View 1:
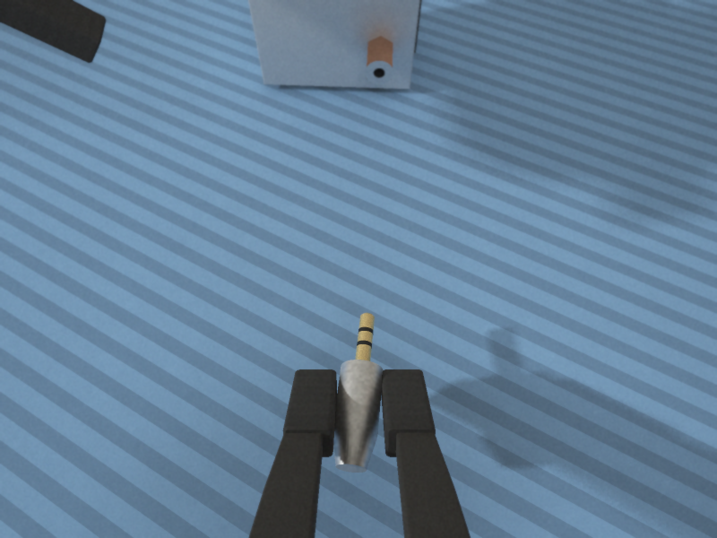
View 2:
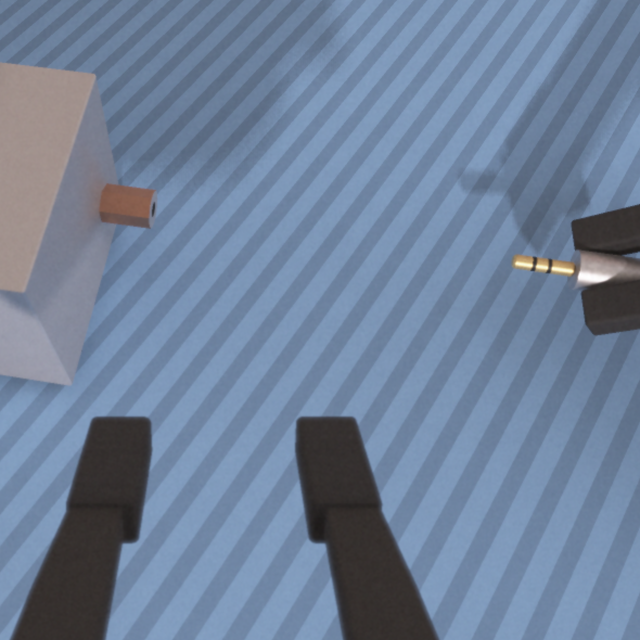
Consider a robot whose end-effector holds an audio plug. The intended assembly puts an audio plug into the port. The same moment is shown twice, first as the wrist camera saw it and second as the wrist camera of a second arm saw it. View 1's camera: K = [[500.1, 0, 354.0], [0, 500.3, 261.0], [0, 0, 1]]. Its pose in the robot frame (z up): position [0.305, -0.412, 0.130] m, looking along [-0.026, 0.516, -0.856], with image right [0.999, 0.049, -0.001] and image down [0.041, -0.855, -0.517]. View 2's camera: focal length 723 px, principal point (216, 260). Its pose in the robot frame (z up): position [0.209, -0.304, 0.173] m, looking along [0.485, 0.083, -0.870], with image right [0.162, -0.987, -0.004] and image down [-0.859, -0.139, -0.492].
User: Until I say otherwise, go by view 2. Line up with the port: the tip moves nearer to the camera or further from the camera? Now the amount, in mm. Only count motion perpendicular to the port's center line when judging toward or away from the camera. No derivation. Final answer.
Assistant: 0 mm
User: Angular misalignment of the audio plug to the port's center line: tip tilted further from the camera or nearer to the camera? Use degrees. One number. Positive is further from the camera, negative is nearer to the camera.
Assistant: +6
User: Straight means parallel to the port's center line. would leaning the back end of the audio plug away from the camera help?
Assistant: yes
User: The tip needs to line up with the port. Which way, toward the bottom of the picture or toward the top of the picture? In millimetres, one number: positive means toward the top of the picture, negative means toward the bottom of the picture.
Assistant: +1
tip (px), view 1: (367, 315)
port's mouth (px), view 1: (379, 72)
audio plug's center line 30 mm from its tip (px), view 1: (354, 440)
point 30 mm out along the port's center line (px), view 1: (376, 138)
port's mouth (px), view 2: (153, 209)
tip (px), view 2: (512, 260)
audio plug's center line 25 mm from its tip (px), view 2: (623, 276)
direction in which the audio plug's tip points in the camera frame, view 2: [-0.97, -0.15, 0.19]
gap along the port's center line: 89 mm
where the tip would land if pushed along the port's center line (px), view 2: (152, 211)
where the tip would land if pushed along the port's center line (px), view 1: (377, 72)
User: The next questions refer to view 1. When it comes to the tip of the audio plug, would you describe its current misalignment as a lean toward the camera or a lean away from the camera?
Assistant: Away
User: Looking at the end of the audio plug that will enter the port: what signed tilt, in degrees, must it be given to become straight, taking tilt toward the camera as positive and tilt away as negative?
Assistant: 5°
